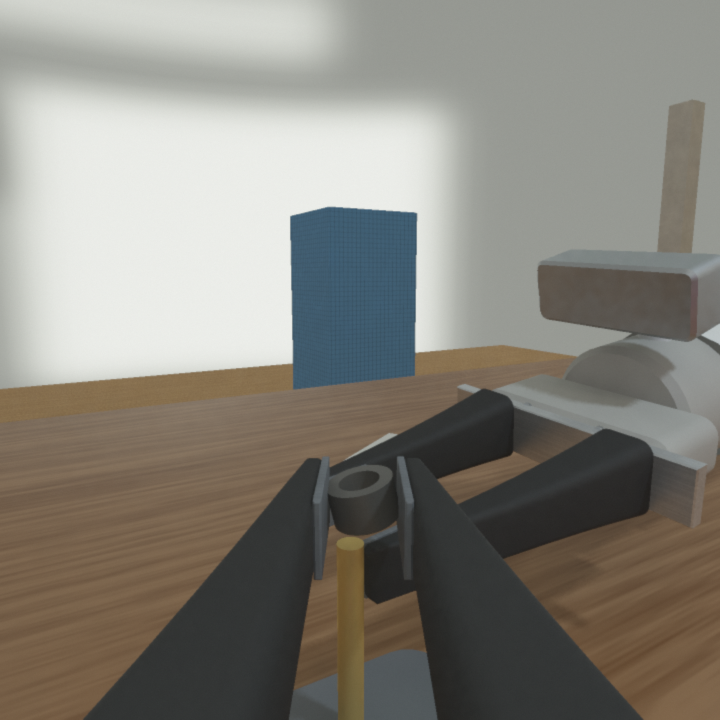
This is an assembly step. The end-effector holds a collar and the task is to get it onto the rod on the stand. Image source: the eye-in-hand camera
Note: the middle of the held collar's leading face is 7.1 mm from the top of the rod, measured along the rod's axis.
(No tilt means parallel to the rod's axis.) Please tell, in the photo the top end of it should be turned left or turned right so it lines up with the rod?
right
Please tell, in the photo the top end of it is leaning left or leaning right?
left
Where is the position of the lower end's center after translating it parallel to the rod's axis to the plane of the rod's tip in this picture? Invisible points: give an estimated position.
(367, 544)
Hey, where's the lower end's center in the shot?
(367, 517)
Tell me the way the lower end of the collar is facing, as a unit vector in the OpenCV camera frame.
[0.21, 0.95, 0.21]
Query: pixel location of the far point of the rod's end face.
(350, 536)
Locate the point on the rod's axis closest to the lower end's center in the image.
(350, 516)
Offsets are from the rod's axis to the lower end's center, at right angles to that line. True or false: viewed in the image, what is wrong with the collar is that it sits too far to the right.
True
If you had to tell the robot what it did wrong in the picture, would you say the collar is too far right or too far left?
I'd say it's too far right.
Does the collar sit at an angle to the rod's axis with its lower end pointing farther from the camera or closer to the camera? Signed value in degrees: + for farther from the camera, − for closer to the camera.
4
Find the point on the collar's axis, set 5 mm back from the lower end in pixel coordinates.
(363, 499)
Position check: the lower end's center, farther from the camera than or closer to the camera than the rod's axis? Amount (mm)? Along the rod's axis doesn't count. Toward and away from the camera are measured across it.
0.4 mm closer
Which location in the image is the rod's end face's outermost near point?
(350, 550)
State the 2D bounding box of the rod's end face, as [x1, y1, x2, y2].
[336, 536, 364, 550]
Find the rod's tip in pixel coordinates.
(350, 543)
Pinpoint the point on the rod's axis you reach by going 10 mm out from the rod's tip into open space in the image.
(350, 505)
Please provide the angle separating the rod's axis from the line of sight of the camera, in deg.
62
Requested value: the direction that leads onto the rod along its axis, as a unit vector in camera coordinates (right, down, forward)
[0.00, 0.99, 0.15]
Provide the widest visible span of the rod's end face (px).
27
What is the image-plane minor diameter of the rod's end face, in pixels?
14
